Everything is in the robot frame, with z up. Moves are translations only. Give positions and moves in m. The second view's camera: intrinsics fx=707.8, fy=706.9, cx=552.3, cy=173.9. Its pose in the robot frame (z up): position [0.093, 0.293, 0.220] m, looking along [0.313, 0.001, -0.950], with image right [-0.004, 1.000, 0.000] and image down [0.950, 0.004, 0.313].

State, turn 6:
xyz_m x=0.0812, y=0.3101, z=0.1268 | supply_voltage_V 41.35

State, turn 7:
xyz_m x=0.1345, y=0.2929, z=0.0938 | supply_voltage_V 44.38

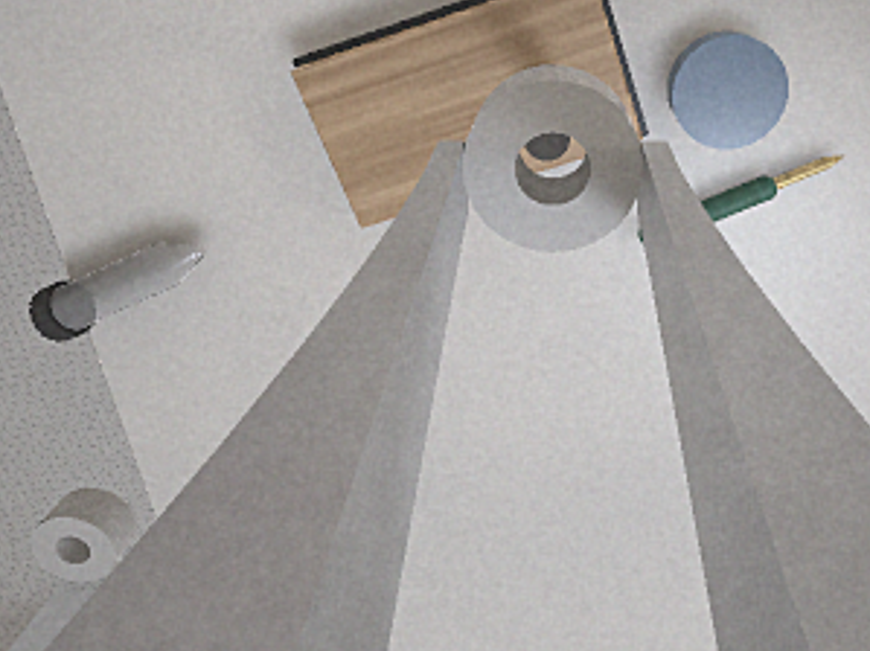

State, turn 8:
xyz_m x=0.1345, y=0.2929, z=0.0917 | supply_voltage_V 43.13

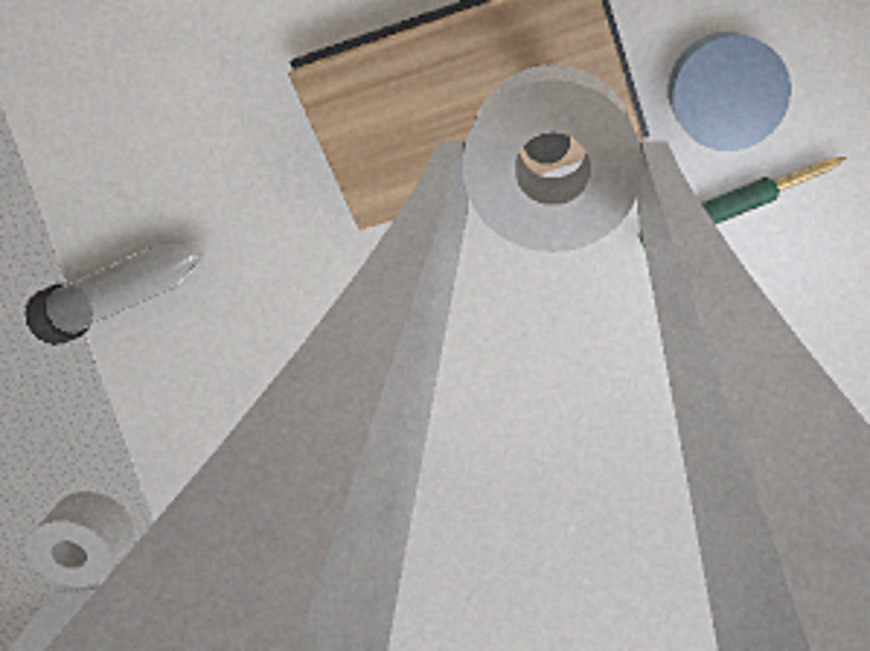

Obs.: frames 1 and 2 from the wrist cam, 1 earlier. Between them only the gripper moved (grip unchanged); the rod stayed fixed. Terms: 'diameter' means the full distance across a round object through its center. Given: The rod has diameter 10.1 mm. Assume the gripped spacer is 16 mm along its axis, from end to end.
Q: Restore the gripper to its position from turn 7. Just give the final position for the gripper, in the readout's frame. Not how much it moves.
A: x=0.1345, y=0.2929, z=0.0938
